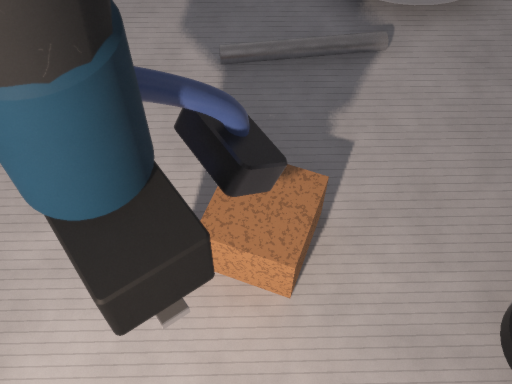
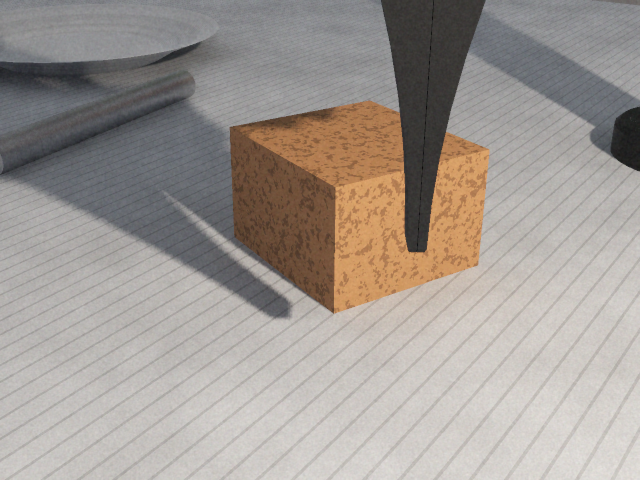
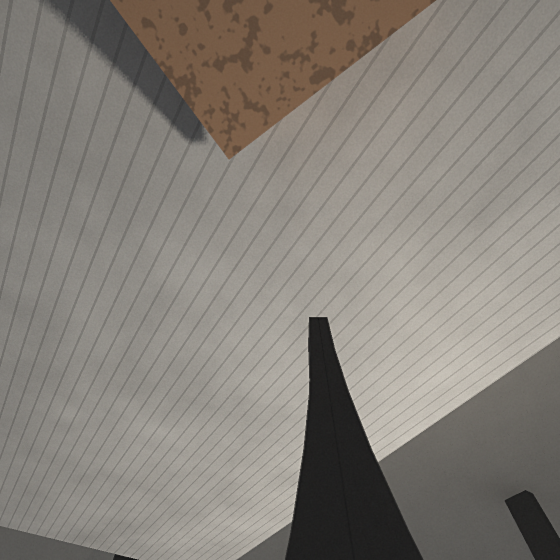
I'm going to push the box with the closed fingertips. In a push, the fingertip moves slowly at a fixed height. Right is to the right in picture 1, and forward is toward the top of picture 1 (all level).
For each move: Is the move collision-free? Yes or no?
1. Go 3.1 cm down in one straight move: Yes
